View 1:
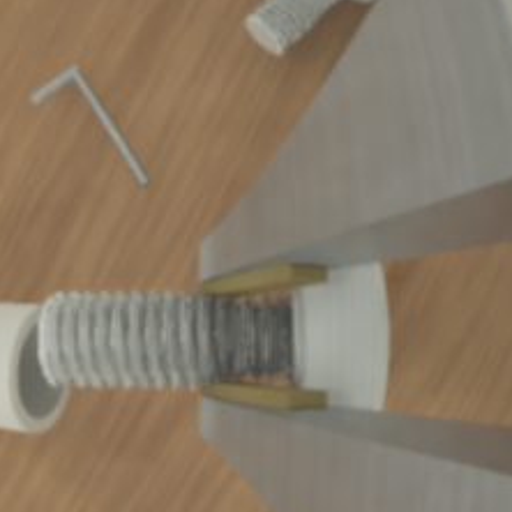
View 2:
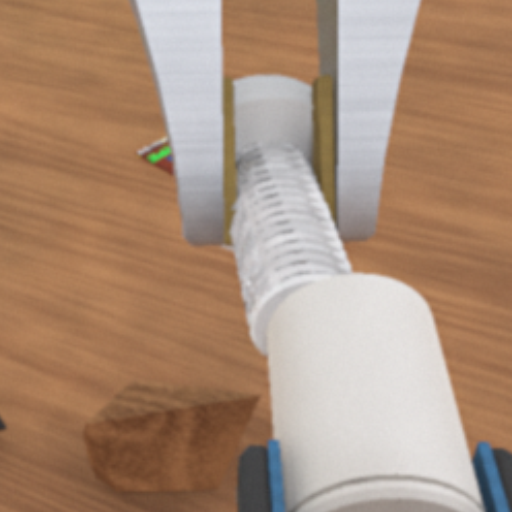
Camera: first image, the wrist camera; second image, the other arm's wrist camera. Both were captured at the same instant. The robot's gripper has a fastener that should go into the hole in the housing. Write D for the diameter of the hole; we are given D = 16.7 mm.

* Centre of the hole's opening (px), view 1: (44, 369)
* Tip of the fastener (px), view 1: (55, 339)
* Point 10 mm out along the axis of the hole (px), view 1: (98, 375)
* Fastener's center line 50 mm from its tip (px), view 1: (368, 339)
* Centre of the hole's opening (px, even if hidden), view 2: (348, 333)
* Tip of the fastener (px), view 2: (308, 325)
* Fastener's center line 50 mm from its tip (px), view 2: (259, 151)
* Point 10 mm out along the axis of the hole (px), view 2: (340, 280)
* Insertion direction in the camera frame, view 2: [-0.03, 0.65, -0.76]
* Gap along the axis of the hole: 1.5 mm
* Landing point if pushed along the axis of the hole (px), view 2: (309, 334)
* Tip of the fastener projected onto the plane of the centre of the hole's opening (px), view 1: (47, 339)

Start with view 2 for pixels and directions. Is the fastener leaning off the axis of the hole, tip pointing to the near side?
Yes

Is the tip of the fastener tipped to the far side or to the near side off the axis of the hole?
Near side

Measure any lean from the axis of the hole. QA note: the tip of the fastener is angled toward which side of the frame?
Right

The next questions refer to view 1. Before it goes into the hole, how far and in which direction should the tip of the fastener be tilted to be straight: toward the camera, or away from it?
8° away from the camera

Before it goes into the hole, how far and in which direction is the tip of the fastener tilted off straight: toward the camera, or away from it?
8° toward the camera
